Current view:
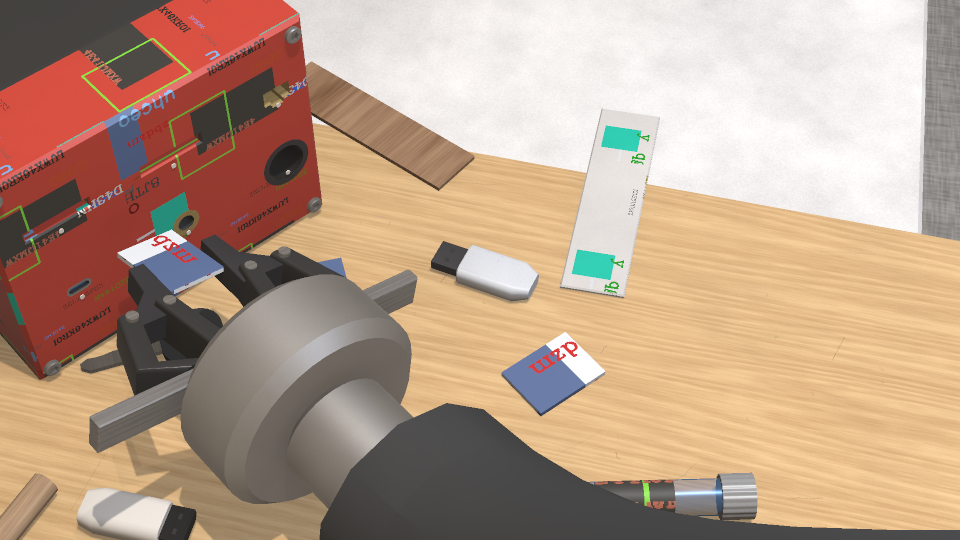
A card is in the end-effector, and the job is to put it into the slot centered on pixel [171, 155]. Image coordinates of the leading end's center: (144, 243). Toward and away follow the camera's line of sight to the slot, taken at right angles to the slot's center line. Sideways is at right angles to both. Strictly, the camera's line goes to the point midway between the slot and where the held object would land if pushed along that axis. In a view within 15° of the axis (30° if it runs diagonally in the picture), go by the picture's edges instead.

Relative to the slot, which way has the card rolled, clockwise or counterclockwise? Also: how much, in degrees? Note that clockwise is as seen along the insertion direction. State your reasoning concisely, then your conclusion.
Across its leading end, its midline runs from (117, 254) to (171, 231)
Matched to the slot, that would run from (118, 260) to (170, 225)
So it's rolled about 13° clockwise
Answer: clockwise, 13 degrees
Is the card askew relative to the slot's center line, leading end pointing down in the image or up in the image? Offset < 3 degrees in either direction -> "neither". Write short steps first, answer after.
Leading end at (144, 243)
30 mm back along its center line: (193, 279)
If it were straight, that would be at (191, 290)
The difference has a component of 9.9 px up in the image
At about 2.81 px/mm, that's 9.9 / 2.81 = 3.5 mm
Its tail end leans asin(3.5 / 30) = 7° that way, so its leading end points down in the image
Answer: down
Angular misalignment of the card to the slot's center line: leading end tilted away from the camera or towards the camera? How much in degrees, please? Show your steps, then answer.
If it were straight, the card would be seen about 52° from end-on
It's seen about 46° from end-on
Its tail end leans 52 - 46 = 6° towards the camera, so its leading end points away from the camera
Answer: away, 6 degrees
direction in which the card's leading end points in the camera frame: [-0.71, -0.44, 0.55]
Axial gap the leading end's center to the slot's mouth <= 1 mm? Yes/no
no
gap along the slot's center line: 7.5 mm
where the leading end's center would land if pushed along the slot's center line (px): (133, 231)
